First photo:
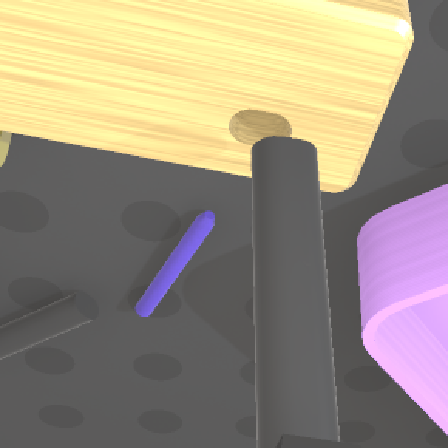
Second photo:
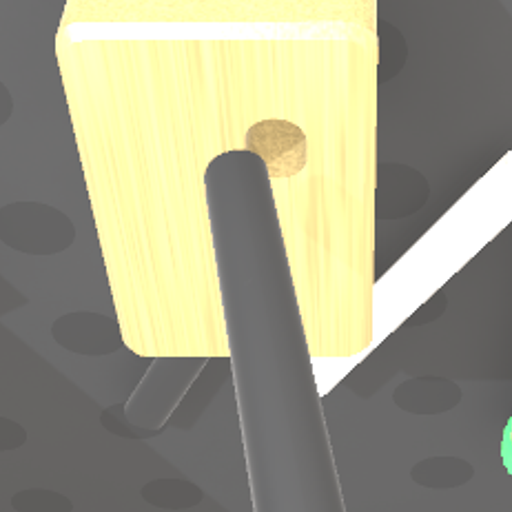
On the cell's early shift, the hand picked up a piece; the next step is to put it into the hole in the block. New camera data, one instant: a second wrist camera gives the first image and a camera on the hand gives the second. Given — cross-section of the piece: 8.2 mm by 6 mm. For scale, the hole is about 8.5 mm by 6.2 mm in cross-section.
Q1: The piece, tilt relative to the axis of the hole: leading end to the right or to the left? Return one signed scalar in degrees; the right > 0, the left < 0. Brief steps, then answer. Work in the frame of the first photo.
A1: Leading end at (284, 151)
30 mm back along its center line: (296, 390)
If it were straight, that would be at (276, 360)
The difference has a component of 22.9 px to the right
At about 10.12 px/mm, that's 22.9 / 10.12 = 2.3 mm
Its back end leans asin(2.3 / 30) = 4° that way, so its leading end points to the left
Answer: -4
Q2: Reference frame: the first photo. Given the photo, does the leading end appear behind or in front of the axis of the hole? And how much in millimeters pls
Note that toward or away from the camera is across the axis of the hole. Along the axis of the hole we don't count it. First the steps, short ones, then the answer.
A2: The first photo: leading end at (284, 151), hole at (260, 129)
The second photo: leading end at (236, 184), hole at (276, 149)
Let g be the gap along the axis, d the offset away from the first photo's camera, and s the offset to the right in the first photo
s ≈ 3.2 mm
In the first photo it looks 2.6 mm out along the axis: 0.64 g + 0.77 d - 0.02 s = 2.6
In the second photo it looks 3.5 mm out along the axis: 0.71 g - 0.19 d - 0.68 s = 3.5
Solving: g = 7.3 mm, d = -2.6 mm
Answer: in front, 2.6 mm
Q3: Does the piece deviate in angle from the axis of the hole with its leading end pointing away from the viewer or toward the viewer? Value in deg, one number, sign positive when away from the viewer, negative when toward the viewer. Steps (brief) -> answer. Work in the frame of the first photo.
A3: If it were straight, the piece would be seen about 42° from end-on
It's seen about 54° from end-on
Its back end leans 54 - 42 = 12° away from the viewer, so its leading end points toward the viewer
Answer: -12
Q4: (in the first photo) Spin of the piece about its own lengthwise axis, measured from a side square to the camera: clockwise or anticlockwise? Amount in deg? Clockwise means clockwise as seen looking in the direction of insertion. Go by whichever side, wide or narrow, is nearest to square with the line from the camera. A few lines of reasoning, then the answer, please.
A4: Across its leading end, its midline runs from (252, 147) to (315, 155)
Square to the camera, that would run from (251, 153) to (316, 150)
So it's rolled about 17° clockwise
Answer: clockwise, 17°
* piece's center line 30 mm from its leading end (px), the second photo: (286, 444)
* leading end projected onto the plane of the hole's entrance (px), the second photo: (242, 130)
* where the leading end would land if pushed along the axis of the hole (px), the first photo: (285, 114)
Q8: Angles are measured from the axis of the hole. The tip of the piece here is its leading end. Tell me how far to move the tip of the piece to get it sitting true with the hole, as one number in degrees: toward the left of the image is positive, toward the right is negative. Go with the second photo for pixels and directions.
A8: -11°
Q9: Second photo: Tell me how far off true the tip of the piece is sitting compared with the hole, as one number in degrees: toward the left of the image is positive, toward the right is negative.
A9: 11°
